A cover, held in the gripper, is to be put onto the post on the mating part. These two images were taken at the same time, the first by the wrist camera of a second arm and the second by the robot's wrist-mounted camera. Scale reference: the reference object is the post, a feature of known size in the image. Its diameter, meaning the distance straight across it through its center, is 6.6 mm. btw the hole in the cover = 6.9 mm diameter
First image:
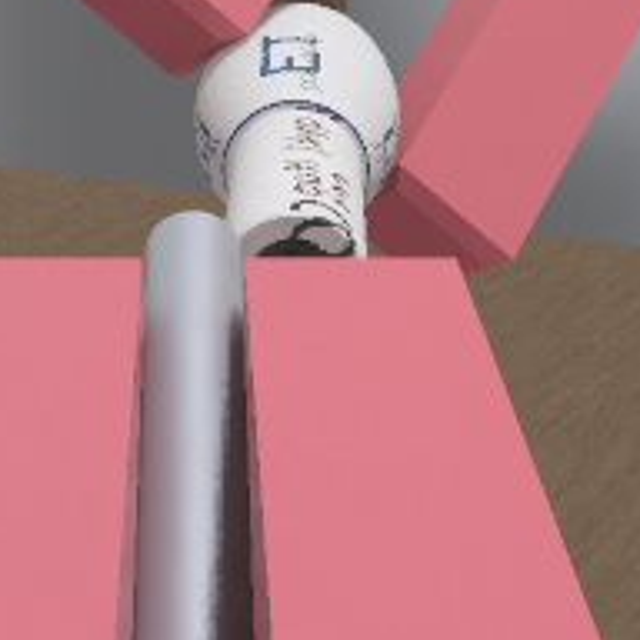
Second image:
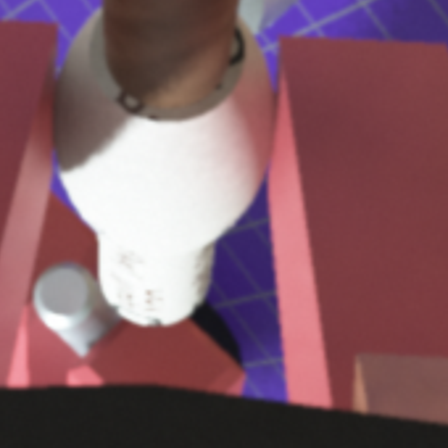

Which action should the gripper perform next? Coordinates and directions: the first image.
Swing the cover's rear end 2° to the left and 11° toward the viewer, pivoting on its leading end. Shift the cover 7 mm to the left and 8 mm toward the viewer. Then push it straight on.

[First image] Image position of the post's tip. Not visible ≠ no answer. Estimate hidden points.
(193,245)

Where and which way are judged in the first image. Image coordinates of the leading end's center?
(293,281)

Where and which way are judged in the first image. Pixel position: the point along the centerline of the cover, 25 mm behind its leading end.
(295,161)

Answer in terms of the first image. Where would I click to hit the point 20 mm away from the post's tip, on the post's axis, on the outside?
(193,100)

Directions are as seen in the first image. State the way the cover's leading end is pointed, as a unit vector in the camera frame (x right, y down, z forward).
[-0.05, 0.29, -0.96]

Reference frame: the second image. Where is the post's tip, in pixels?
(63,292)

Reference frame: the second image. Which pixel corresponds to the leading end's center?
(155,270)

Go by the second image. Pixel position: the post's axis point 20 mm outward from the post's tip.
(21,247)

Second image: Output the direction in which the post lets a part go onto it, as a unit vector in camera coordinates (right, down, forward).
[0.14, 0.47, 0.87]

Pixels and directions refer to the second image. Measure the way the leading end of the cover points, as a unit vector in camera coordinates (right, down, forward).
[-0.03, 0.56, 0.83]

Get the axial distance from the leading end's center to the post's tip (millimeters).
6

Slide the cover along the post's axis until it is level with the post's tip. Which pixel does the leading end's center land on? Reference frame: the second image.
(164,284)

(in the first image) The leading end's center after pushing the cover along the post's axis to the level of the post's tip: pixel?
(297,333)
